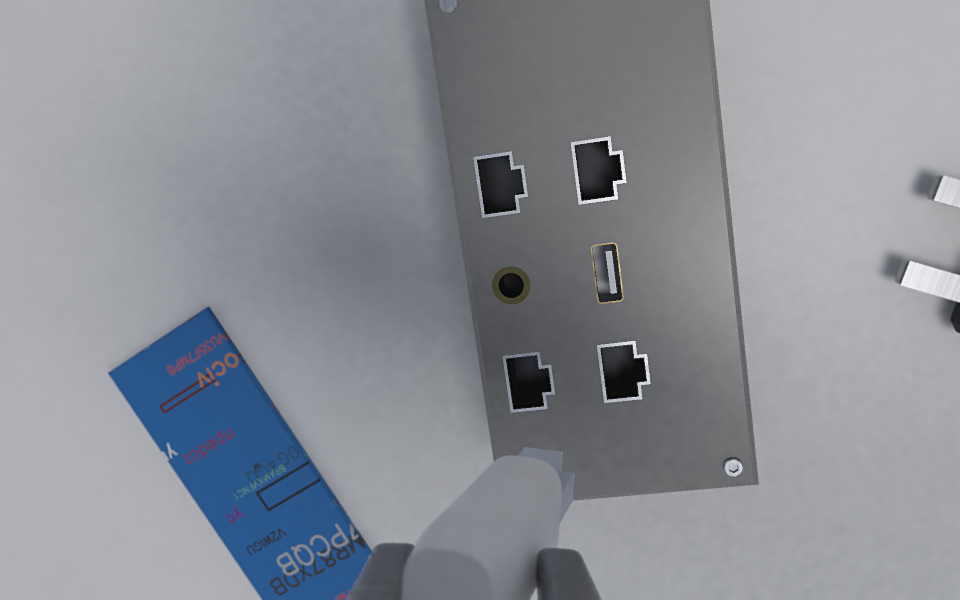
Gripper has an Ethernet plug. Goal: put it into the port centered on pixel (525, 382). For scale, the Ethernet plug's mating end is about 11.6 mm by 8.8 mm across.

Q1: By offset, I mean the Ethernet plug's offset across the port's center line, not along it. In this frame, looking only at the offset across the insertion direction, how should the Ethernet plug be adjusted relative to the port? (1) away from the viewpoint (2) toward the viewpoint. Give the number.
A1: 2

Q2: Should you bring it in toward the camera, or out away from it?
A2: In toward the camera

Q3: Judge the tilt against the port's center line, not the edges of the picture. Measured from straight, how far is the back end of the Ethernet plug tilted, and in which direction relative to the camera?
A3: 3.2°, toward the camera

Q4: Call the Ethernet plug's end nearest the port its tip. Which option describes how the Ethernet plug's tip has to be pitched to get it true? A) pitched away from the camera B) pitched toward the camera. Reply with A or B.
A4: B

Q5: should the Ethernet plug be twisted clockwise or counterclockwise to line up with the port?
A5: counterclockwise

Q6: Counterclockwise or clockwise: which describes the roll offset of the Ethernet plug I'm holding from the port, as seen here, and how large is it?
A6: Clockwise, 10.4°.

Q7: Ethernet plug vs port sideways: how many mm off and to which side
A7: 8 mm, right

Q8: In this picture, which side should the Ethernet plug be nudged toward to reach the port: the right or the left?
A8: It should be nudged toward the left.

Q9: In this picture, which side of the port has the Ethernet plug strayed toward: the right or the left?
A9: It has strayed toward the right.

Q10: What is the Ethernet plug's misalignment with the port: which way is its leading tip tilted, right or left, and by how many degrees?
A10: Right, 9.4 degrees

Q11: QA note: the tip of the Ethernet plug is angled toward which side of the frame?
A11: Right

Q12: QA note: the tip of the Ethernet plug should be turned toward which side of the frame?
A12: Left
